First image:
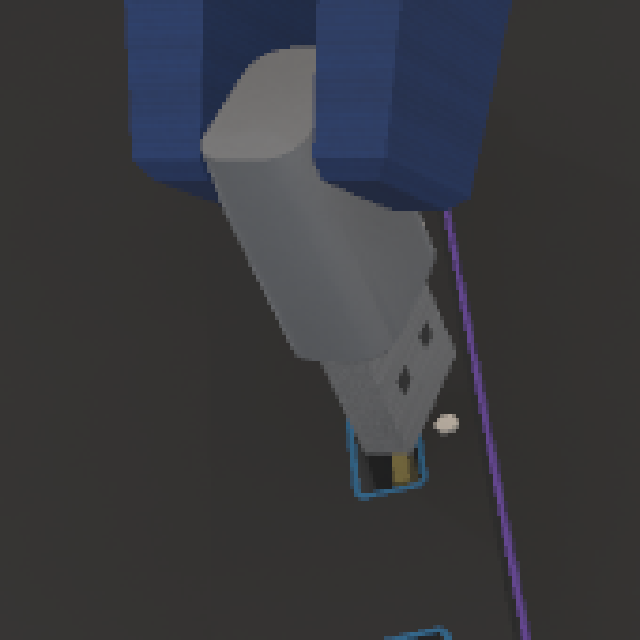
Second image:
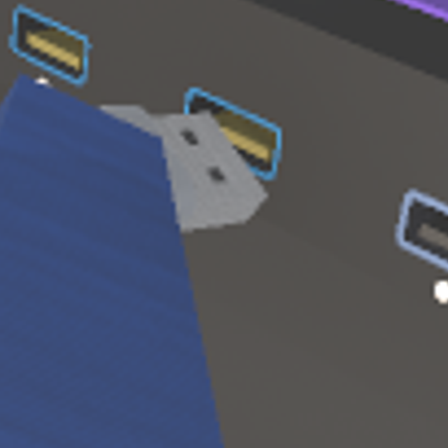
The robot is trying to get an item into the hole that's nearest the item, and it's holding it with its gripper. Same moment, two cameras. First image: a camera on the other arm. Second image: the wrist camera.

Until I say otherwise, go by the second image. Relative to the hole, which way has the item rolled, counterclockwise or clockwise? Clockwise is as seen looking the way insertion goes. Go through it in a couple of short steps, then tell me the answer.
Across its tip, its midline runs from x=199, y=124 to x=258, y=208
Matched to the hole, that would run from x=190, y=145 to x=268, y=187
So it's rolled about 26° clockwise
Answer: clockwise

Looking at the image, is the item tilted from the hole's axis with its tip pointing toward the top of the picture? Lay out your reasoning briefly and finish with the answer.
Tip at x=228, y=166
10 mm back along its center line: x=162, y=173
If it were straight, that would be at x=164, y=186
The difference has a component of 12.6 px toward the top of the picture
At about 9.77 px/mm, that's 12.6 / 9.77 = 1.3 mm
Its back end leans asin(1.3 / 10) = 7° that way, so its tip points toward the bottom of the picture
Answer: no
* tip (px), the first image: x=411, y=403
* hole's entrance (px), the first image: x=385, y=439
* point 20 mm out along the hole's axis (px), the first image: x=333, y=253
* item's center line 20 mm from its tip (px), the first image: x=334, y=230
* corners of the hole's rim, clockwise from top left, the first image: x=350, y=399, x=408, y=386, x=421, y=482, x=360, y=495
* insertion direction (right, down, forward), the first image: [0.09, 0.78, 0.62]
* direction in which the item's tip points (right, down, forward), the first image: [0.20, 0.72, 0.67]
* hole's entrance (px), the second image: x=230, y=132
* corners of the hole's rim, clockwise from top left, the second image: x=191, y=91, x=278, y=132, x=270, y=176, x=185, y=133
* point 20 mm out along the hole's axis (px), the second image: x=97, y=171
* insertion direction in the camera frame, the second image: [0.68, -0.17, 0.71]
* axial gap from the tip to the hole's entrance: 1.8 mm
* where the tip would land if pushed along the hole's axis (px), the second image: x=239, y=162
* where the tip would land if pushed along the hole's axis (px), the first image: x=415, y=418

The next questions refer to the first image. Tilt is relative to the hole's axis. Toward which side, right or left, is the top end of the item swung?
left

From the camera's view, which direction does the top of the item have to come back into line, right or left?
Right

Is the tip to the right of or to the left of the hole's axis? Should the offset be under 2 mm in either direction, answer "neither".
right

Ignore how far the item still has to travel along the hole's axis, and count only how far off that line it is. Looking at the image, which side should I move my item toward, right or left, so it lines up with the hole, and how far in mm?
Left, 3.0 mm
